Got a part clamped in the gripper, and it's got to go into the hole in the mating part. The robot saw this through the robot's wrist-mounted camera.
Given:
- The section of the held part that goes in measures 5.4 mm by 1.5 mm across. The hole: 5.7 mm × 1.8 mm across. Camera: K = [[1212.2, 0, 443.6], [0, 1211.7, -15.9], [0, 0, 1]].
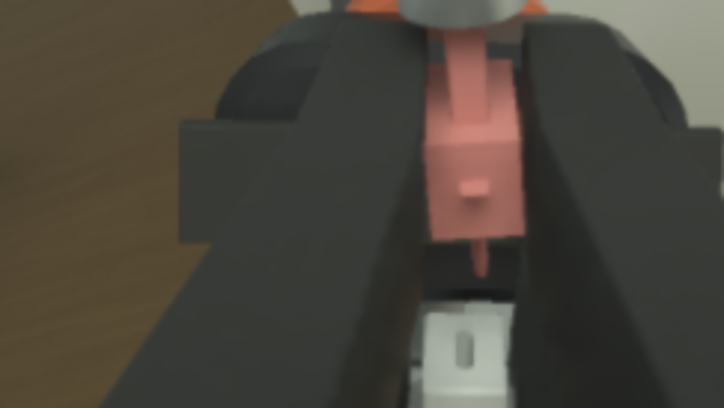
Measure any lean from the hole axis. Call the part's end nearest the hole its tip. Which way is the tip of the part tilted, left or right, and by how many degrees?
Right, 5 degrees

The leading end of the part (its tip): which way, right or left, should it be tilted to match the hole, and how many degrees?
Left, 5°

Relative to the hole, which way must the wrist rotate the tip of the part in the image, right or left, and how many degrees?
Left, 5 degrees

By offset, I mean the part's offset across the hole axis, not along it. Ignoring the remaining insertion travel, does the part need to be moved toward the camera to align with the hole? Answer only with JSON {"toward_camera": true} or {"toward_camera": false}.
{"toward_camera": true}

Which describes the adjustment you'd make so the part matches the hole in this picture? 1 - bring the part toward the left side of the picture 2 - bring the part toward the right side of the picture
1
